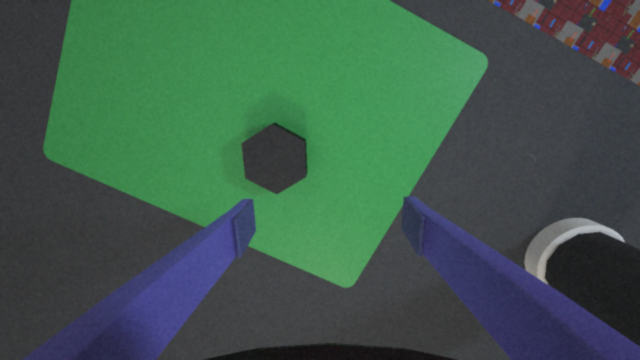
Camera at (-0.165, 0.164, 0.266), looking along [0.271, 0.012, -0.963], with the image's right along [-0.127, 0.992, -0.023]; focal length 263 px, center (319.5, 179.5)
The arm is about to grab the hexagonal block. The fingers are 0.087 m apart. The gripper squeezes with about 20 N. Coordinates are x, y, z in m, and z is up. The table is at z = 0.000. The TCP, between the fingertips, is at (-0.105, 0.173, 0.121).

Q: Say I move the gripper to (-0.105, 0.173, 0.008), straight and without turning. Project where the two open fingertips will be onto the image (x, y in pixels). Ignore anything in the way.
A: (284, 170) and (370, 168)

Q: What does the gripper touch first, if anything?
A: The hexagonal block

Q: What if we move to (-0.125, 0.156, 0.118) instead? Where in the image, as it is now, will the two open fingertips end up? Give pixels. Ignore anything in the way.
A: (230, 177) and (379, 174)

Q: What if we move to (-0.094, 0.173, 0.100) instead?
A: (262, 216) and (390, 214)

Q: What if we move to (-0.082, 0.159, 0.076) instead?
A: (250, 216) and (361, 214)

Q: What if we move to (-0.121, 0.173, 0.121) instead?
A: (256, 188) and (408, 185)
